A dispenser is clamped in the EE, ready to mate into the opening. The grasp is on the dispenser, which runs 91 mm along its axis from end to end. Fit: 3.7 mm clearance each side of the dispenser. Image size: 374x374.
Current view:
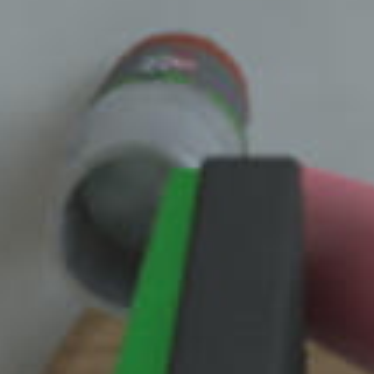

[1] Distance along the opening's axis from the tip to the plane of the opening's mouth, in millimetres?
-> Hard to tell from nearly end-on: about 0 to 19 mm. A look from the side would help.

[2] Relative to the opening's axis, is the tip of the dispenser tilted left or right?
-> left

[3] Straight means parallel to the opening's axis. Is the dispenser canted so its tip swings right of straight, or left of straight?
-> Left

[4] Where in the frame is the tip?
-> (168, 190)

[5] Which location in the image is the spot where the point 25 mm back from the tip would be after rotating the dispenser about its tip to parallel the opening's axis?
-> (158, 231)

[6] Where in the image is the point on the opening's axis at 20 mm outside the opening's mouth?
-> (124, 266)

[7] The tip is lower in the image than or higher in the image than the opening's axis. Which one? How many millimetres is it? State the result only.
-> 4.6 mm higher

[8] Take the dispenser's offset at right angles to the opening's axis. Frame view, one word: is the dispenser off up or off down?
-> up

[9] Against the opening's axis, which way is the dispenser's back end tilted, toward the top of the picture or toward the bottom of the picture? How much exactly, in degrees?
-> 2.7° up

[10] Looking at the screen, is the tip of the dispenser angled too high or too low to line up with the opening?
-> Too low

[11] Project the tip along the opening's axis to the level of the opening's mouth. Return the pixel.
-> (169, 187)

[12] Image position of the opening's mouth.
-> (136, 230)

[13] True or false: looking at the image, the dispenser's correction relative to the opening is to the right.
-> False

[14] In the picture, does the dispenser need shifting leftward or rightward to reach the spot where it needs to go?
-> It needs shifting leftward.

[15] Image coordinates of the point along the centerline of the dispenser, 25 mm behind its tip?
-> (230, 216)
